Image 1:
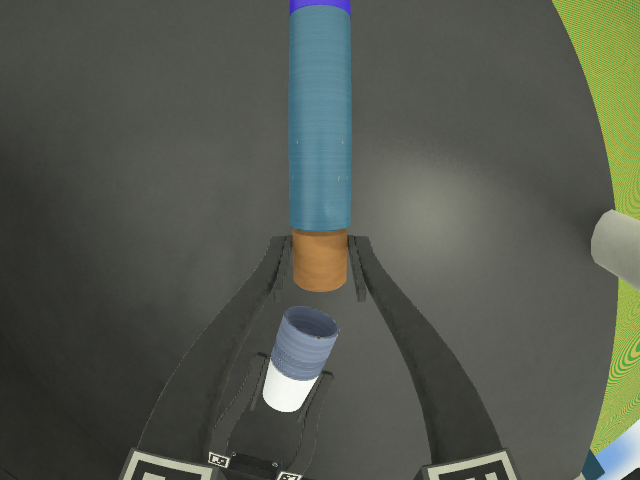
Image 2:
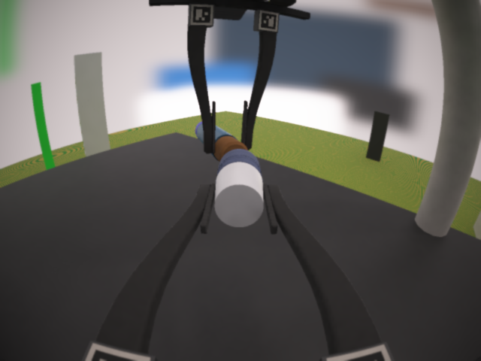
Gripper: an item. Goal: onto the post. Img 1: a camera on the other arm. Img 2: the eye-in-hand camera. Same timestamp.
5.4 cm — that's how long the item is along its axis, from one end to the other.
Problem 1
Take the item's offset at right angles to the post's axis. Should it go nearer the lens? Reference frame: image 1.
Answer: Yes

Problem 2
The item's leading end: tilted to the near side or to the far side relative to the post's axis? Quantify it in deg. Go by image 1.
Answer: 1° to the near side

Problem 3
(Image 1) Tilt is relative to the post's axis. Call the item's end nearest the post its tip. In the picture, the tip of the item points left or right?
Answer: right

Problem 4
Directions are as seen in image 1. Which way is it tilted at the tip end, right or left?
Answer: right
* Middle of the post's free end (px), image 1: [320, 283]
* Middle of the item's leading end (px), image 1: [312, 321]
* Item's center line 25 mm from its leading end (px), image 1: [297, 360]
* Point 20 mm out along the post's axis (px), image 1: [320, 322]
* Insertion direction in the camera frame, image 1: [0.00, -0.97, -0.25]
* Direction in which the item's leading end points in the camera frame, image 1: [0.32, -0.91, -0.25]
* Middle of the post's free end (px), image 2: [235, 156]
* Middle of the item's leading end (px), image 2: [239, 168]
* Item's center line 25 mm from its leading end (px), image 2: [239, 182]
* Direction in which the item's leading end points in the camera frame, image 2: [0.00, -0.38, 0.92]
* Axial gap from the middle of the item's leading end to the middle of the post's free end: 20.8 mm
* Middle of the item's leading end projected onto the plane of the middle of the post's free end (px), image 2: [230, 160]
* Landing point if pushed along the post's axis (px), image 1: [311, 280]
